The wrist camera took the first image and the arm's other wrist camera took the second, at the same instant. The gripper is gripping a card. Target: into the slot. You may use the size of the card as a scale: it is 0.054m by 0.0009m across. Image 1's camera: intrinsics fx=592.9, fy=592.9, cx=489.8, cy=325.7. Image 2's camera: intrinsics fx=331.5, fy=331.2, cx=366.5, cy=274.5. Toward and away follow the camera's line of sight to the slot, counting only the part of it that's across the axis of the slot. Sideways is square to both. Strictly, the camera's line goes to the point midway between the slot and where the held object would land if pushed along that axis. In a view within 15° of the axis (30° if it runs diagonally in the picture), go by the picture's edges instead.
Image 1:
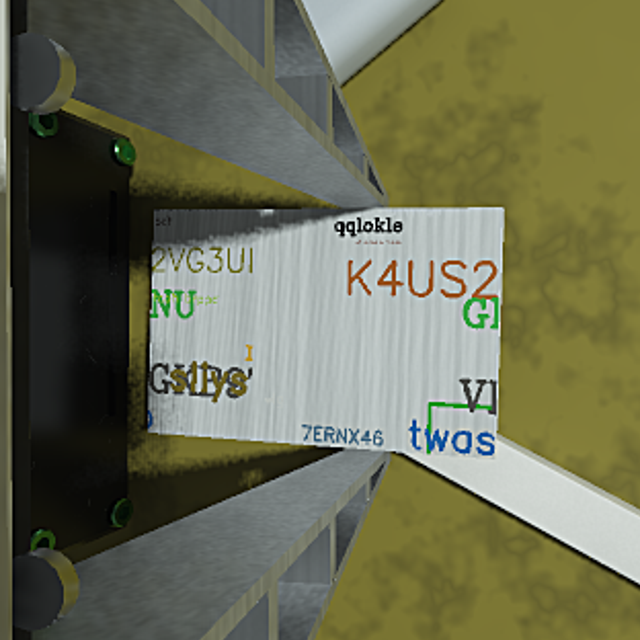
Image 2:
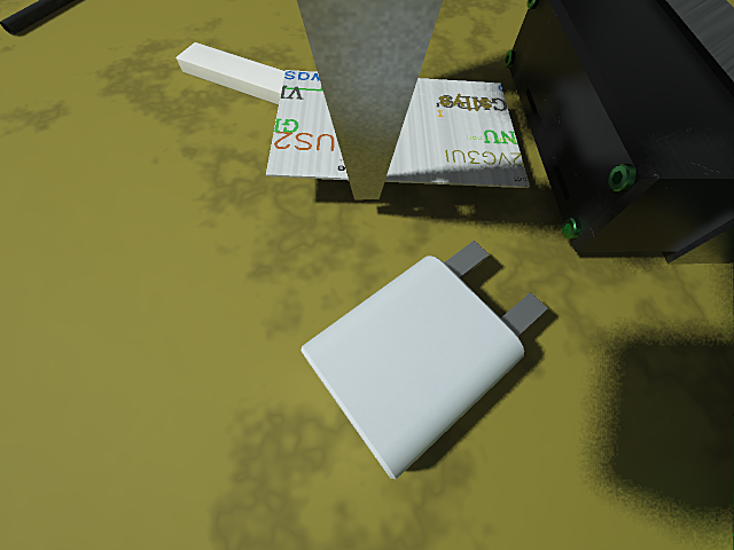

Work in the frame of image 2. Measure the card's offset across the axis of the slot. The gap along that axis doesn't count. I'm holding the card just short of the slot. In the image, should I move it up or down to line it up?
down

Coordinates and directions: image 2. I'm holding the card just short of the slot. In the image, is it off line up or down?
up

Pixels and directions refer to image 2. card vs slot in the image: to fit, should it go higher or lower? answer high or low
low

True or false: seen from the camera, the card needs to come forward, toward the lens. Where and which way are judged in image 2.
True

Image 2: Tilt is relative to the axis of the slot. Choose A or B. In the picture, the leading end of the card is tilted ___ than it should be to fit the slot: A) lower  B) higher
A
